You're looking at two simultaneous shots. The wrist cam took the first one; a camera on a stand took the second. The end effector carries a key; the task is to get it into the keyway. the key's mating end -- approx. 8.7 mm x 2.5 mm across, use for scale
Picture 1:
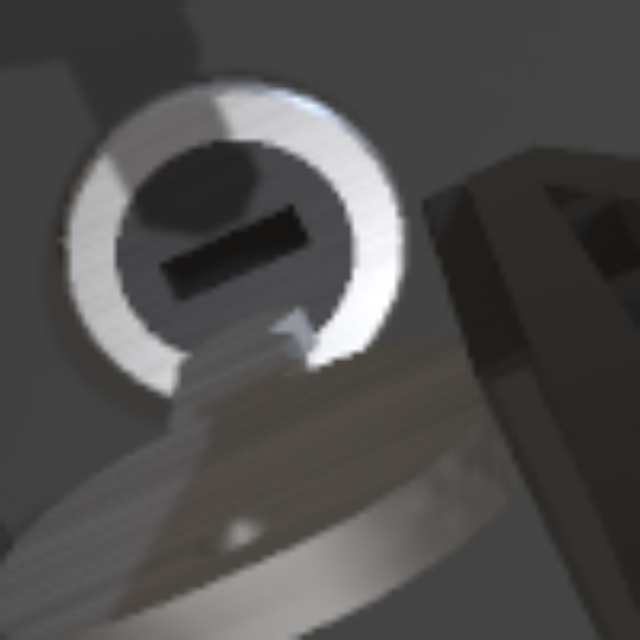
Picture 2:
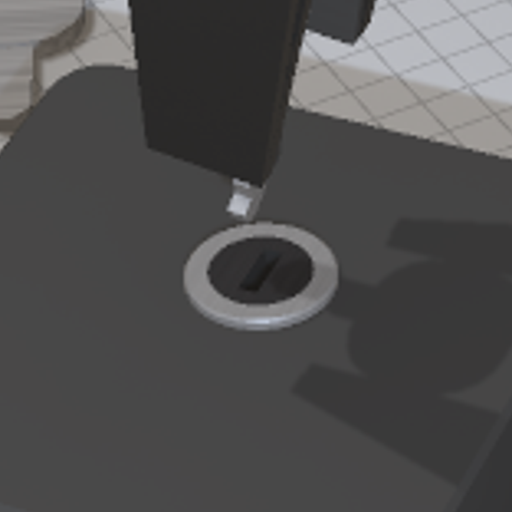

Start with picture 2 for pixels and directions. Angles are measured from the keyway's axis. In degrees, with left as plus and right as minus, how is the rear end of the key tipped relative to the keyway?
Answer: -7°
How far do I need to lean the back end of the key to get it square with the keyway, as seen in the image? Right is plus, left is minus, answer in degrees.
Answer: -7°
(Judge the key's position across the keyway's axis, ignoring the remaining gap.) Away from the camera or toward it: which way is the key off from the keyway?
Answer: away
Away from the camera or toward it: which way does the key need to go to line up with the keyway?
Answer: toward
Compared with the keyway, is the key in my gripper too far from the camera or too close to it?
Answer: It's too far from the camera.
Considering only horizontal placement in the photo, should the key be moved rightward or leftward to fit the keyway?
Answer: It should be moved rightward.
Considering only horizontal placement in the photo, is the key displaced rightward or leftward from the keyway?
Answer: It's displaced leftward.
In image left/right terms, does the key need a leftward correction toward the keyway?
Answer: No
